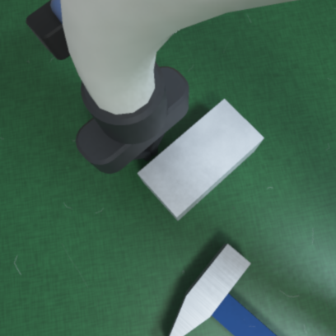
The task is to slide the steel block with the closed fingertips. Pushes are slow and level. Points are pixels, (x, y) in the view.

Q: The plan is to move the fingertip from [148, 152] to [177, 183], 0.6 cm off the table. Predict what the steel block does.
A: It slides, and turns counterclockwise by about 25° (seen from above).
